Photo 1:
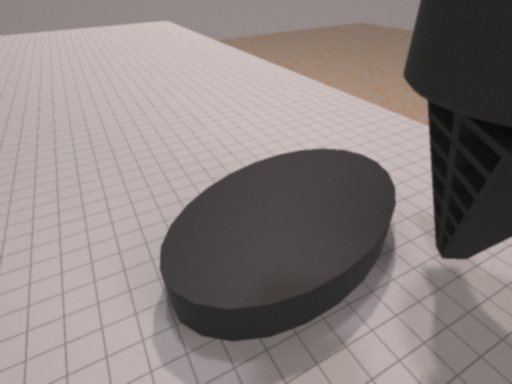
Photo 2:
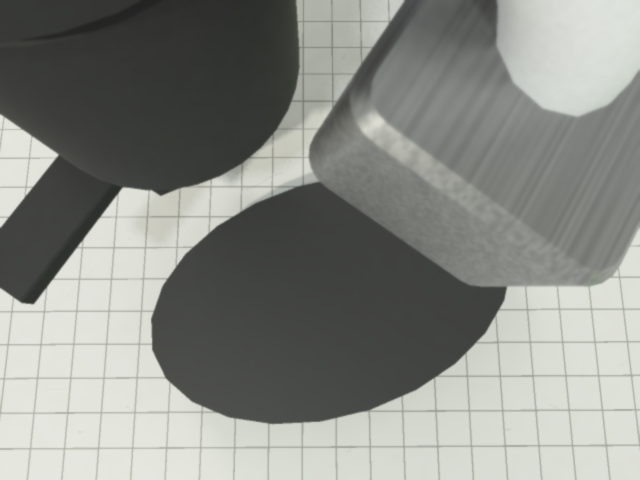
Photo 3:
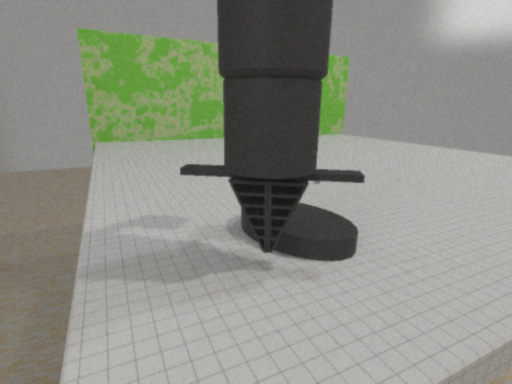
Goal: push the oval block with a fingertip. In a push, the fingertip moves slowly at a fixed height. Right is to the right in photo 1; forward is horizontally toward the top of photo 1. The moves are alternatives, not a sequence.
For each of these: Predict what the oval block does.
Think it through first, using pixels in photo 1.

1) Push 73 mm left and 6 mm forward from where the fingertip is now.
Center of mass: (289, 220)
Path: (450, 252) to (273, 244)
Looking along the push, its line passes 20 mm left of the center of mass.
Pushing on the left turns it clockwise.
Answer: It slides, and turns clockwise by about 30° (seen from above).

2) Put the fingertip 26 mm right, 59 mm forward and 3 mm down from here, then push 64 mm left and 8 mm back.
Center of mass: (289, 220)
Path: (441, 179) to (331, 189)
Looking along the push, its line passes 22 mm right of the center of mass.
Pushing on the right turns it counterclockwise.
Answer: It slides, and turns counterclockwise by about 10° (seen from above).

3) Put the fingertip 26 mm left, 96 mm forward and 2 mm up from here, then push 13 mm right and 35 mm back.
Center of mass: (289, 220)
Path: (338, 143) to (374, 171)
Looking along the push, its line passes 60 mm left of the center of mass.
Pushing on the left turns it clockwise.
Answer: It slides, and turns clockwise by about 15° (seen from above).

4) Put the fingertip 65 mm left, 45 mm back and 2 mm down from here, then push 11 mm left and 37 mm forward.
Center of mass: (289, 220)
Path: (304, 370) to (266, 275)
Looking along the push, its line passes 22 mm left of the center of mass.
Pushing on the left turns it clockwise.
Answer: It slides, and turns clockwise by about 10° (seen from above).

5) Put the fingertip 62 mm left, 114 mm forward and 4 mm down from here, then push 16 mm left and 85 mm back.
Center of mass: (289, 220)
Path: (282, 140) to (260, 217)
Looking along the push, its line passes 14 mm right of the center of mass.
Pushing on the right turns it counterclockwise.
Answer: It slides, and turns counterclockwise by about 10° (seen from above).
